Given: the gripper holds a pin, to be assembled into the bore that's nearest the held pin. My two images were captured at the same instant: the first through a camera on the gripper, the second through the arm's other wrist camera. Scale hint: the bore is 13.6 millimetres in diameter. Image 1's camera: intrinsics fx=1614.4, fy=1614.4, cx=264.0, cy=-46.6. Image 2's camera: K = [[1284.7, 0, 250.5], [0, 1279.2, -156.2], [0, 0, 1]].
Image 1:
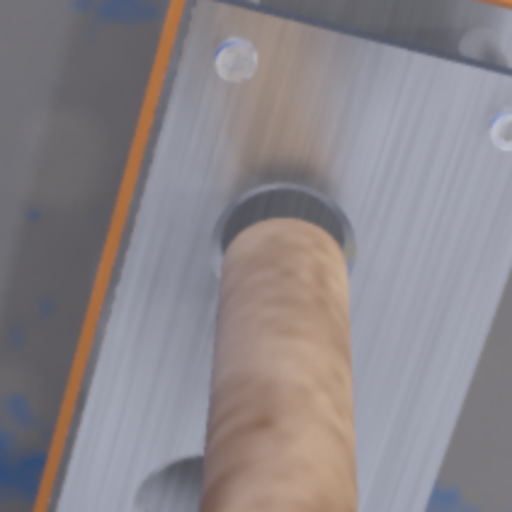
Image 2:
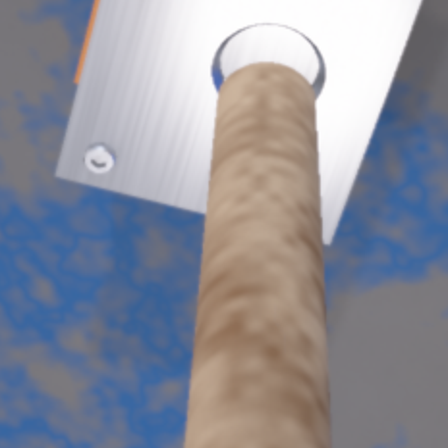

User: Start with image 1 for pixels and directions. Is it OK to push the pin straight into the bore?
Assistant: Not yet. Swing the pin's tail end 2 deg toward the viewer, pivoting on its tip. Shift the pin 0.8 mm away from the viewer. Then guide it straight in.
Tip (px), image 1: (284, 273)
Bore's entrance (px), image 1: (283, 249)
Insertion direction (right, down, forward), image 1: [0.00, -0.31, 0.95]
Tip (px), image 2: (266, 105)
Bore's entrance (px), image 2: (268, 72)
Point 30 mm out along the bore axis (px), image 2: (258, 217)
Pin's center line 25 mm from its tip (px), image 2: (263, 223)
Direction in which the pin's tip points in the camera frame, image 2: [0.02, -0.35, 0.94]
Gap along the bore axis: 6.6 mm
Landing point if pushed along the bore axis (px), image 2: (268, 77)
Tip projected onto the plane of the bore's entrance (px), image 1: (283, 243)
